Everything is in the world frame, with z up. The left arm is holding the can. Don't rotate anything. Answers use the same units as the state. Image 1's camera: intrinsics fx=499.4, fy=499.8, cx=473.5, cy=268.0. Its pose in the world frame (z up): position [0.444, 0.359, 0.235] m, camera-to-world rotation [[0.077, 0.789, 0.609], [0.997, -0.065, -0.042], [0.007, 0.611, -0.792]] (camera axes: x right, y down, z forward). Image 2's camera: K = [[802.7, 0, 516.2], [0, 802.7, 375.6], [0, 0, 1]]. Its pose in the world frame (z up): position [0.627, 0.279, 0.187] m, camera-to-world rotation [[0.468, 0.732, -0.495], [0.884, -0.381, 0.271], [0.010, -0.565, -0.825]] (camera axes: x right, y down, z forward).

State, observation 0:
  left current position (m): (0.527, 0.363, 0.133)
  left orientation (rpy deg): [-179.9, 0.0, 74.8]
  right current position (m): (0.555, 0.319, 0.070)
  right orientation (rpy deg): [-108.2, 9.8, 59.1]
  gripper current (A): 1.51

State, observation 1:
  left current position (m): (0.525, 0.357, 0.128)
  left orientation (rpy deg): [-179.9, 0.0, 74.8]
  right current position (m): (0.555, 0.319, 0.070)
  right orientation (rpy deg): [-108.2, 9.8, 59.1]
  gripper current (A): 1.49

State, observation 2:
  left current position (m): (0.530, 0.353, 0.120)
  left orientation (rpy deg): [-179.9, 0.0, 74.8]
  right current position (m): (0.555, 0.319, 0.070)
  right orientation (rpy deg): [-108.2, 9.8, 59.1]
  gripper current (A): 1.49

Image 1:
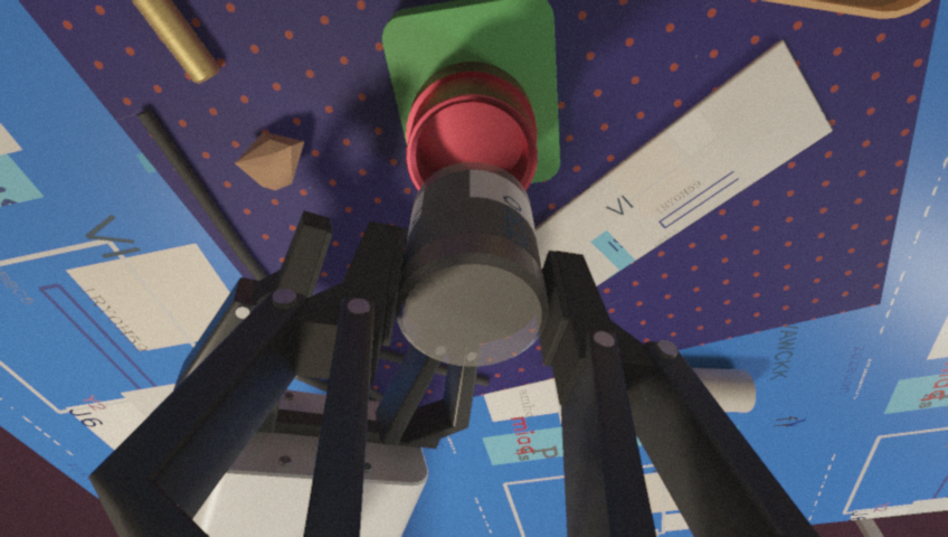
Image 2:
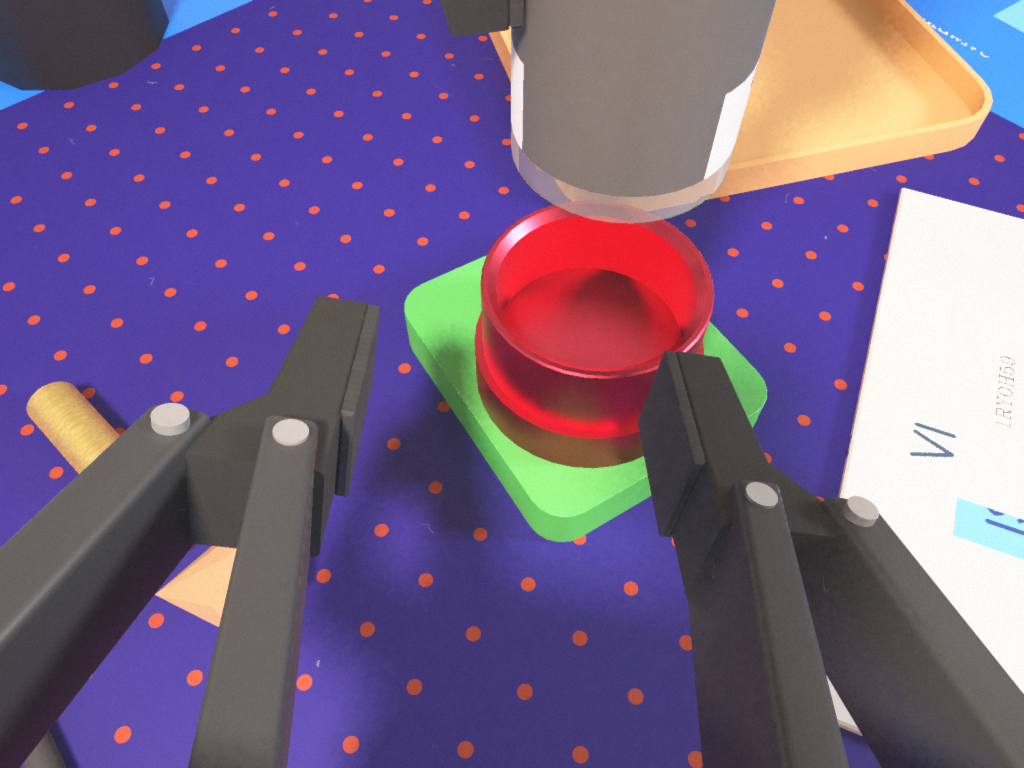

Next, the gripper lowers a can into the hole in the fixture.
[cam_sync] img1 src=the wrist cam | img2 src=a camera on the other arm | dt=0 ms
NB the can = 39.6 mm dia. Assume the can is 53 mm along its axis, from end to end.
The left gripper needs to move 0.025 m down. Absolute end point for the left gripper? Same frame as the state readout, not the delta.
(0.530, 0.353, 0.095)
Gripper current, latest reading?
1.49 A
